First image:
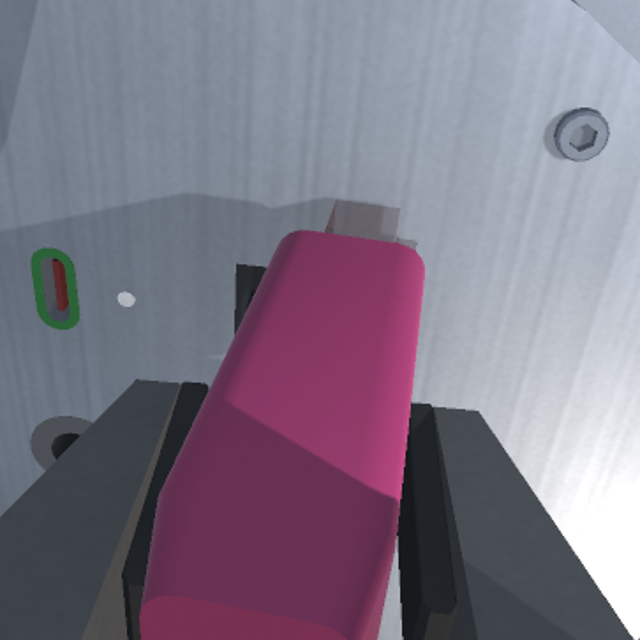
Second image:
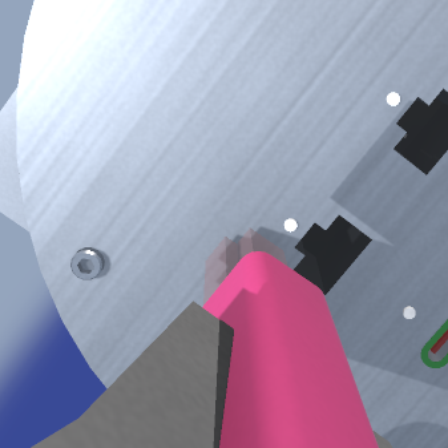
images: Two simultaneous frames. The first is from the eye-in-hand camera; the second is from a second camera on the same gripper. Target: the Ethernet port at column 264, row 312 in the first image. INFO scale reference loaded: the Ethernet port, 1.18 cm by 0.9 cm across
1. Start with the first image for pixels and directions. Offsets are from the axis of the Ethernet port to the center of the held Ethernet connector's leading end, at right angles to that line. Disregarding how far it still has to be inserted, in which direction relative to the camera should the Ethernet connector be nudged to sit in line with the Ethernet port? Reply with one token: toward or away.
away

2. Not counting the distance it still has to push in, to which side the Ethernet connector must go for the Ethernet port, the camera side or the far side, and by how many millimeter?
To the far side, 10.1 mm.

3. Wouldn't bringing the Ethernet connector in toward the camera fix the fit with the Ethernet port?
No

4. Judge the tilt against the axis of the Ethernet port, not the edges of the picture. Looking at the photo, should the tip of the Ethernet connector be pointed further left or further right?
It should be pointed further left.

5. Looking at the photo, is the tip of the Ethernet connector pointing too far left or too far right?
It's pointing too far right.

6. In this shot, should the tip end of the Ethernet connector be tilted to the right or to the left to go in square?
It should be tilted to the left.

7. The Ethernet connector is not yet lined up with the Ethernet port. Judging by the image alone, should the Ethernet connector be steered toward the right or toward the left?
Toward the left

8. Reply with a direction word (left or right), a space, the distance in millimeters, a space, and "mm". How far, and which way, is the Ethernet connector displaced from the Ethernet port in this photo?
right 9.6 mm
